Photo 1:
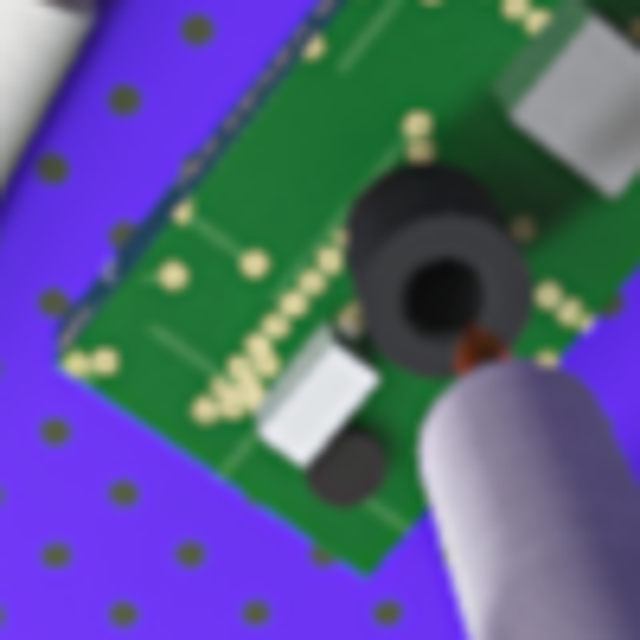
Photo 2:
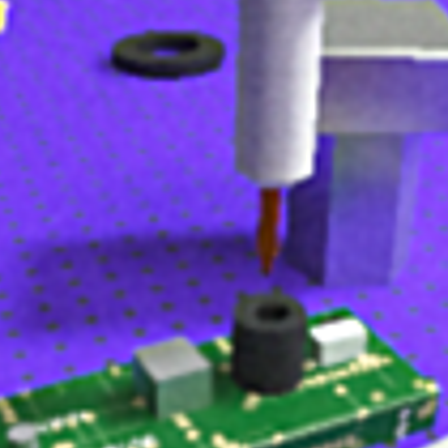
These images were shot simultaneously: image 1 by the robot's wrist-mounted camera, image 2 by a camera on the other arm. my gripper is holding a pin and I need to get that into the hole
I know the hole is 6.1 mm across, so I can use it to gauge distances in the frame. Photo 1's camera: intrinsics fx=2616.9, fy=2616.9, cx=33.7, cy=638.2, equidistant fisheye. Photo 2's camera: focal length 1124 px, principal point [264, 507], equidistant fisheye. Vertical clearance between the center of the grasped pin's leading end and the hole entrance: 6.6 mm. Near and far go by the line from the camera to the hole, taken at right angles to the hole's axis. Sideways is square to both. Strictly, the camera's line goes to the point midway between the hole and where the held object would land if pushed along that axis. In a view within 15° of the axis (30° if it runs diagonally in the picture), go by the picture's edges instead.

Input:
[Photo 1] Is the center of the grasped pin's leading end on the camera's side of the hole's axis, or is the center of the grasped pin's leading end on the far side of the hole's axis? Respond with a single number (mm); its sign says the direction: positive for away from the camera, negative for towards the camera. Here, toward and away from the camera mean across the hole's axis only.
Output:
-0.1

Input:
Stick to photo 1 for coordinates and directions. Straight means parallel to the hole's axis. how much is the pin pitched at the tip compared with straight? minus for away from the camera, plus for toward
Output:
+2°

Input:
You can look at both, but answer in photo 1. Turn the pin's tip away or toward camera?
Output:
away

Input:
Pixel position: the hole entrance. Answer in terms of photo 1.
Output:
[447, 298]

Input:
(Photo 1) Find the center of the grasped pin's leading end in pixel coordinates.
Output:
[471, 325]

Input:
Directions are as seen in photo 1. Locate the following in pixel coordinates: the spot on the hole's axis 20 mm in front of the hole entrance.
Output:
[489, 404]

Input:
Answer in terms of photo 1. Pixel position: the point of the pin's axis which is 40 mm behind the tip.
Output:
[573, 603]

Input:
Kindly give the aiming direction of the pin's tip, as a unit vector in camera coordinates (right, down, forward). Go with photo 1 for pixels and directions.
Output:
[0.00, -0.50, 0.86]

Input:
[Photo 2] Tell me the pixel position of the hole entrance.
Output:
[269, 311]

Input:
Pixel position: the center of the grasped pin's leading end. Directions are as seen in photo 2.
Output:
[266, 277]

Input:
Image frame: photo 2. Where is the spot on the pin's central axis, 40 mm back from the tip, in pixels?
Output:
[277, 43]

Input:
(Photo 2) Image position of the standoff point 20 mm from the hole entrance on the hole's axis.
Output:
[273, 204]

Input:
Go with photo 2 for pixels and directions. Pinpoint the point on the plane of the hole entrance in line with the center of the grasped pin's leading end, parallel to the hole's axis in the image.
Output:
[264, 311]

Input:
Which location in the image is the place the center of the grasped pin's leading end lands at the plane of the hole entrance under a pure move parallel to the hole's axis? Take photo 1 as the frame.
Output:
[457, 293]
